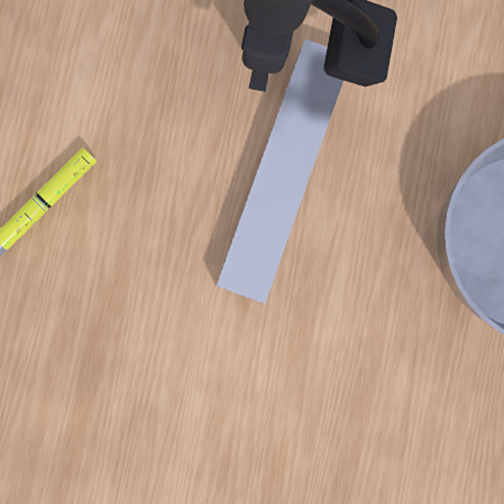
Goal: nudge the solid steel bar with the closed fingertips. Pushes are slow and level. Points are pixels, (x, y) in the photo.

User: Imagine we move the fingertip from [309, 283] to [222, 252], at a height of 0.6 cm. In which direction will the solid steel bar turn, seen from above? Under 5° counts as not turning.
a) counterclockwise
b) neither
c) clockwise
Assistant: c

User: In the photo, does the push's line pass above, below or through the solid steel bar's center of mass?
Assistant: Below it

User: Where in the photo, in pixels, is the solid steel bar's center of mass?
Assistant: [283, 171]

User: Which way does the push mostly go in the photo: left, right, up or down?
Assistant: left
